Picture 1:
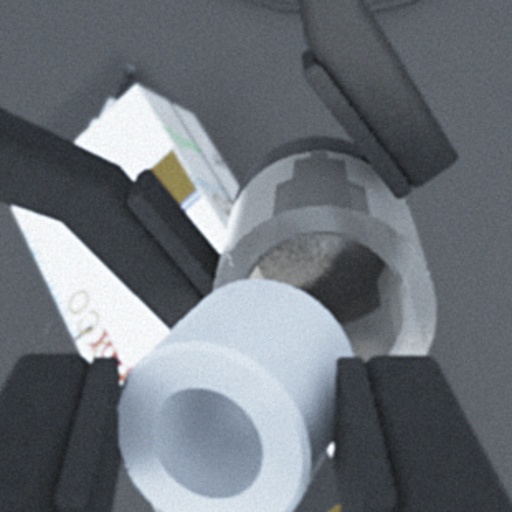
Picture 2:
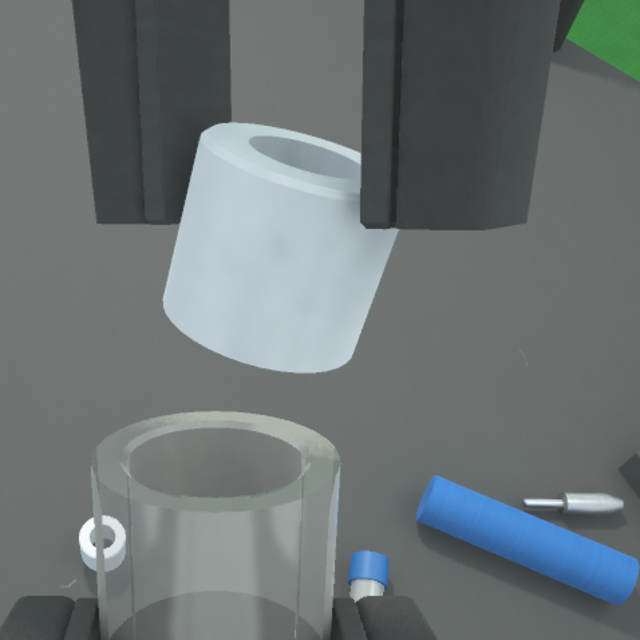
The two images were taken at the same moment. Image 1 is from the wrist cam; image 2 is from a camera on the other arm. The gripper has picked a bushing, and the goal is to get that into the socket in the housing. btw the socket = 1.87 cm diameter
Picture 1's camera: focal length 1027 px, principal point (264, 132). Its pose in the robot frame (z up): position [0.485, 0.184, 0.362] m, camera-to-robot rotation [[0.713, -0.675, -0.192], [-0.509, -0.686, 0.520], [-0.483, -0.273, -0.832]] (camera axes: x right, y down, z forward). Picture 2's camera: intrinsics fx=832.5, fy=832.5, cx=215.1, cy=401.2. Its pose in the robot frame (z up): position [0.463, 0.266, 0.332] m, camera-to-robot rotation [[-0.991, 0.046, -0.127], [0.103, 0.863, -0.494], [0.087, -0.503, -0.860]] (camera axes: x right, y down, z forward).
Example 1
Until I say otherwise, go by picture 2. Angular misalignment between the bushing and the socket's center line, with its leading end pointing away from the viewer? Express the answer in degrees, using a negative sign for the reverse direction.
+10.3

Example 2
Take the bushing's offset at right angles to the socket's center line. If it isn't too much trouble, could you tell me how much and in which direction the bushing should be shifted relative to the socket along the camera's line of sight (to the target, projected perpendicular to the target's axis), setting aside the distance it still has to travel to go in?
4 mm away from the camera

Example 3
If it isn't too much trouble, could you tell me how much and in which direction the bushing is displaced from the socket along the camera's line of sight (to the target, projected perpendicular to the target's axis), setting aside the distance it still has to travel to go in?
4 mm toward the camera

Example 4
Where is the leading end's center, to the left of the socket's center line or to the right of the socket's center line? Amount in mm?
Right, 4 mm

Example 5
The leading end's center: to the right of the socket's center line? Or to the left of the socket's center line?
Right

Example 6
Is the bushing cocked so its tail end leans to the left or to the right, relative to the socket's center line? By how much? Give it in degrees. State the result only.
Right, 14.0°

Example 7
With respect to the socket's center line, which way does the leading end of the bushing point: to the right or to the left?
Left

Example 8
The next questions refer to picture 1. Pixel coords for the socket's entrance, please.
(322, 313)

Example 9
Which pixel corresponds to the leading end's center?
(267, 366)

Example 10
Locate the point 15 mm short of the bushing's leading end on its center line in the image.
(209, 439)

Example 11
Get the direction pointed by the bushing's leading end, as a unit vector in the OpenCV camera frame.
[0.34, -0.22, 0.92]

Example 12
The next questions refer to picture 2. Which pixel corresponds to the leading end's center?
(259, 321)

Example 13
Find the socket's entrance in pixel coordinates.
(215, 454)

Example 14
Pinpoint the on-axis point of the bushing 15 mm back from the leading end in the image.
(305, 165)

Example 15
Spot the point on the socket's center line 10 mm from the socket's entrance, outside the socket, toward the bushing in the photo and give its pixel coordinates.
(215, 363)

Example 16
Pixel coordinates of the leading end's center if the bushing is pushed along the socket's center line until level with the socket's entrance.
(256, 471)

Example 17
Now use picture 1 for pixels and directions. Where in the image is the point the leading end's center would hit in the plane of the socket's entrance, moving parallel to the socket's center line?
(272, 305)

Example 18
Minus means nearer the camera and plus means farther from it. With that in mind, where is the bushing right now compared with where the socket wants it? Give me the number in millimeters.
-1 mm

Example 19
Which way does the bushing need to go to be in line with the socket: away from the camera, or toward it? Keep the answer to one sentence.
It needs to go away from the camera.
